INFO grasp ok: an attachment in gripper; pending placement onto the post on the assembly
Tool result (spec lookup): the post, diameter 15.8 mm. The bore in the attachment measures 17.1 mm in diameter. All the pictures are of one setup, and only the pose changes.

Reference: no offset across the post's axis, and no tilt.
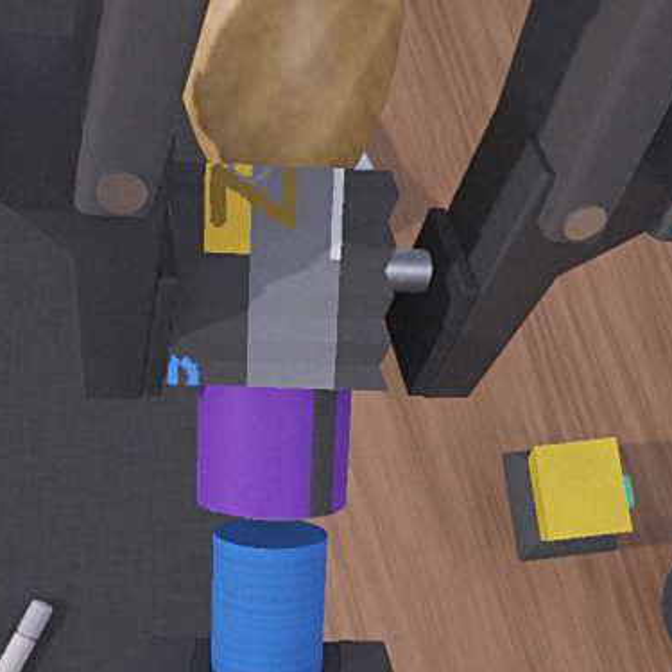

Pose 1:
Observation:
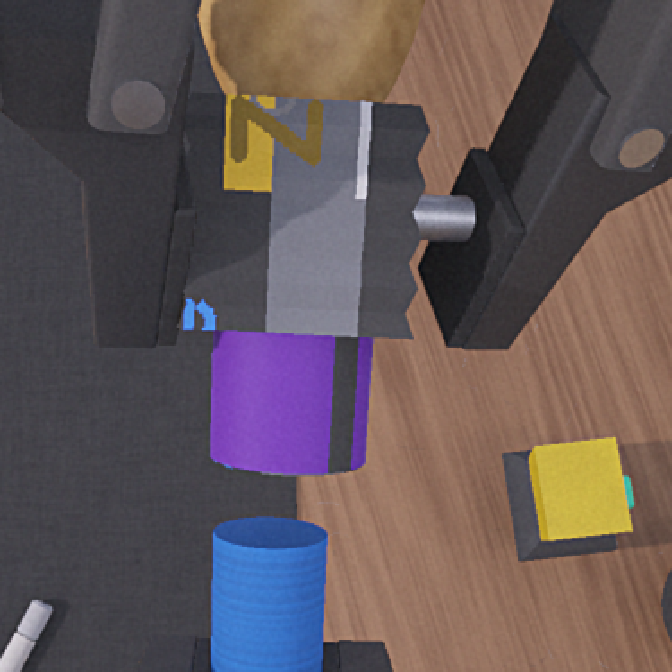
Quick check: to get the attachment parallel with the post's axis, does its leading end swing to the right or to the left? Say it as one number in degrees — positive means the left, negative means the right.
-1
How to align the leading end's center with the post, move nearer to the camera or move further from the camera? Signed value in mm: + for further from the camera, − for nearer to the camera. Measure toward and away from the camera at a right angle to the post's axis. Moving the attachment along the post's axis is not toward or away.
3
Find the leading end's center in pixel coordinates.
[287, 458]
